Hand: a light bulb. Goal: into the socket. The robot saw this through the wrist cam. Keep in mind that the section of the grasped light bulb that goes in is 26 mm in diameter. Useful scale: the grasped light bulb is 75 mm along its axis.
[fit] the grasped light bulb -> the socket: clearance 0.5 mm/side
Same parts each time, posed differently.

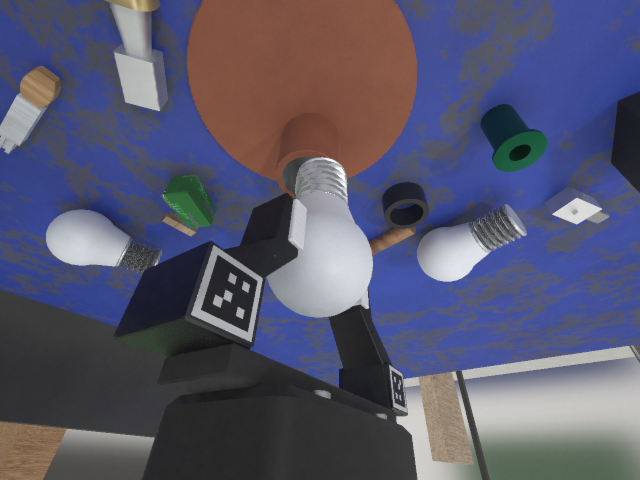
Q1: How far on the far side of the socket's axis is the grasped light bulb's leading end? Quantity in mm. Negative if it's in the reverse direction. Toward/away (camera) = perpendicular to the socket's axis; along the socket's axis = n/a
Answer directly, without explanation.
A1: -2.1
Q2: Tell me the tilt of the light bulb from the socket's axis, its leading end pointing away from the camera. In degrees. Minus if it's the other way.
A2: 0
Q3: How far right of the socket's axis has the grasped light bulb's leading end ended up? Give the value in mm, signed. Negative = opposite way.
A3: 7.0
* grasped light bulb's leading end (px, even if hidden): (321, 176)
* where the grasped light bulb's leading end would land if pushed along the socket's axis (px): (321, 176)

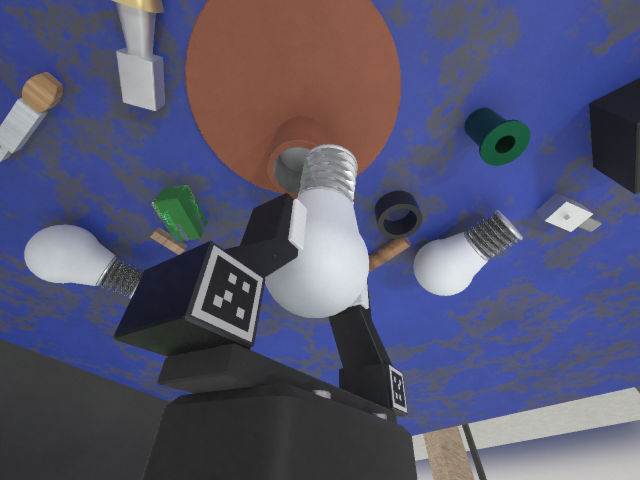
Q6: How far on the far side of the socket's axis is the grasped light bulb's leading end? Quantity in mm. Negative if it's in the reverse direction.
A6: -9.2
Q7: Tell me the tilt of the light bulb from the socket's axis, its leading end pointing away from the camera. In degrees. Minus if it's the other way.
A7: -23
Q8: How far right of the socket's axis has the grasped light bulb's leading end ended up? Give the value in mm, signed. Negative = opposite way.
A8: 15.8
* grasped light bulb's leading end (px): (331, 162)
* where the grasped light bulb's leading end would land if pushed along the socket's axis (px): (331, 156)

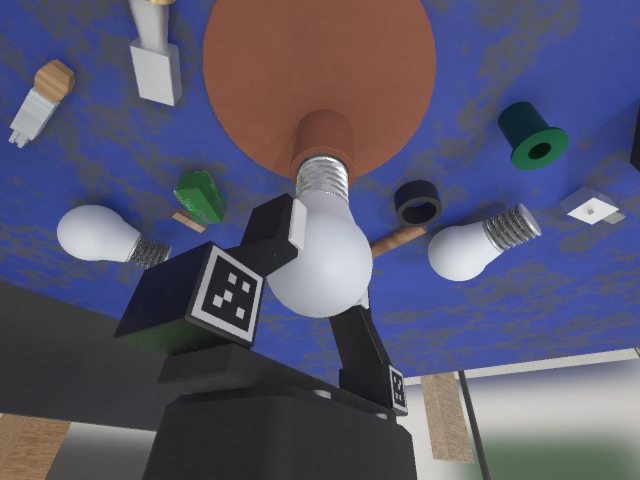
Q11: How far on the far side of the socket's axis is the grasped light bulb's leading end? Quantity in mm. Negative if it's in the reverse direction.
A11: 0.0
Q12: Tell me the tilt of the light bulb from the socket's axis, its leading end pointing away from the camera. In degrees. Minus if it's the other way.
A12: 0
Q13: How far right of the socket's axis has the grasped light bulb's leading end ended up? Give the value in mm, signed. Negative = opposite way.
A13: 0.0
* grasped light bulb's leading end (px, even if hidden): (322, 175)
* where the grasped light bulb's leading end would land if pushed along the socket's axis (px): (322, 175)

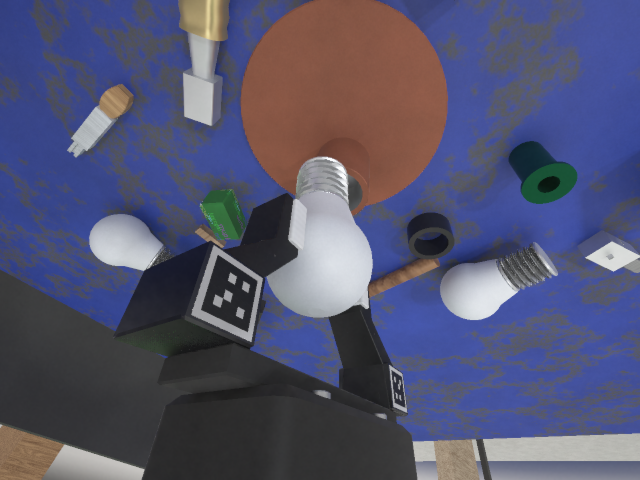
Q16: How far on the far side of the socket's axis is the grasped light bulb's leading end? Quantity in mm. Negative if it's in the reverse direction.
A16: -11.2
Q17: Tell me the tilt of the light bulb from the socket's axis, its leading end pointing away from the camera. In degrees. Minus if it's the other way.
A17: -8
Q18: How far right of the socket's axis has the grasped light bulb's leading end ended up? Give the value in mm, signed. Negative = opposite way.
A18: -9.7
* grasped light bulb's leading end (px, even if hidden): (322, 175)
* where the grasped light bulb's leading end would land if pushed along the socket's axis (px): (323, 172)

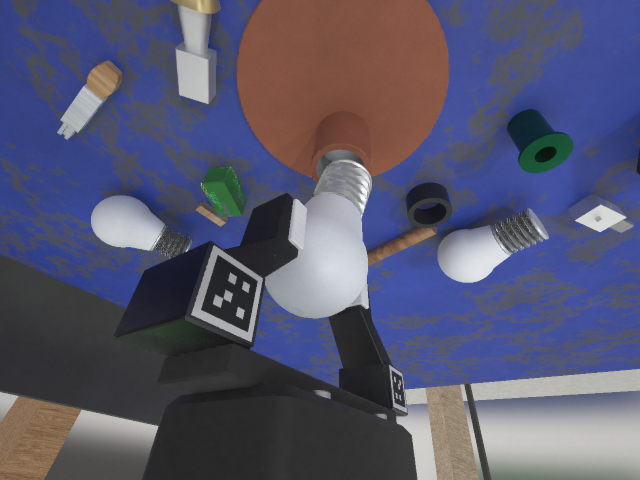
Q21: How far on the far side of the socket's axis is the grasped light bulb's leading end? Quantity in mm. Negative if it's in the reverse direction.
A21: -5.9
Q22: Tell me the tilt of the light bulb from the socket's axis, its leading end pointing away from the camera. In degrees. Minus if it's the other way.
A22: -3
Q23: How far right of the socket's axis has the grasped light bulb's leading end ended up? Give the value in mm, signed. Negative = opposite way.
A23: 4.1
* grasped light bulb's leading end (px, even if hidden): (347, 178)
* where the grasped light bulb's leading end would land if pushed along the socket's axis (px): (348, 162)

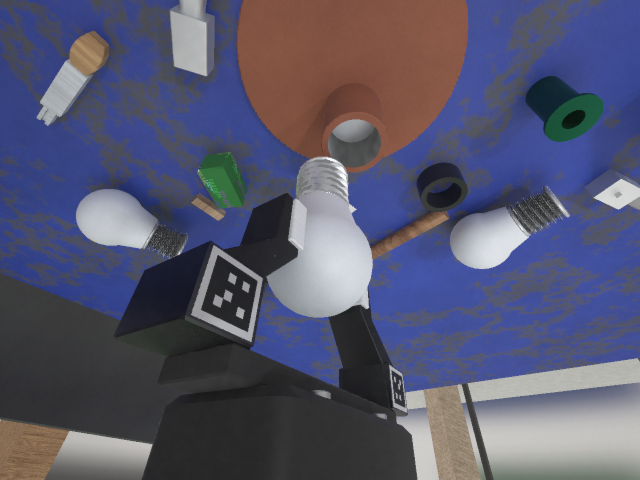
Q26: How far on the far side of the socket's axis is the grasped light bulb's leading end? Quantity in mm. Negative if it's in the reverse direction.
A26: 10.4
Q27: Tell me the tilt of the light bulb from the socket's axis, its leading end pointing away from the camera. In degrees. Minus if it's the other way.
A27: -4
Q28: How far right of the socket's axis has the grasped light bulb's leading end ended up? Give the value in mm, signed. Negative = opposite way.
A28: -16.0
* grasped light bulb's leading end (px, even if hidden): (322, 175)
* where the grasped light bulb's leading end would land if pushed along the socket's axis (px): (323, 163)

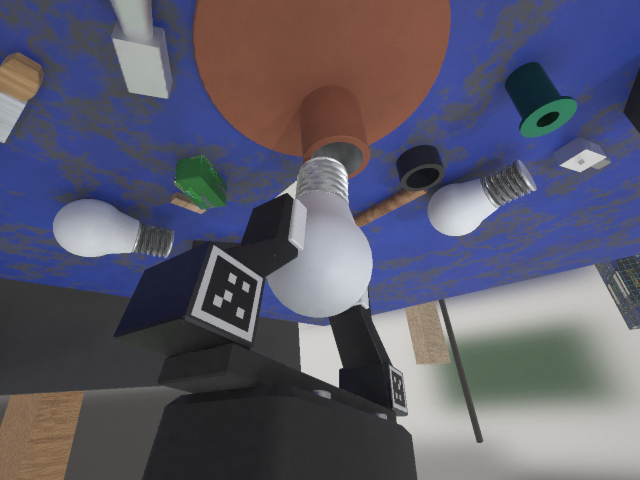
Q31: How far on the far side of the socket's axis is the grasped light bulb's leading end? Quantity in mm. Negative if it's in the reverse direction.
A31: 4.0
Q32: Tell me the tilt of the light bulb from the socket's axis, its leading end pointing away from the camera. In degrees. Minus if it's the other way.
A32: 13
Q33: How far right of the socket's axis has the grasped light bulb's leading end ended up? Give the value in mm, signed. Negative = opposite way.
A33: -7.8
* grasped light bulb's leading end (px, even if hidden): (322, 175)
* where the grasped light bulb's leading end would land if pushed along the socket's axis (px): (322, 168)
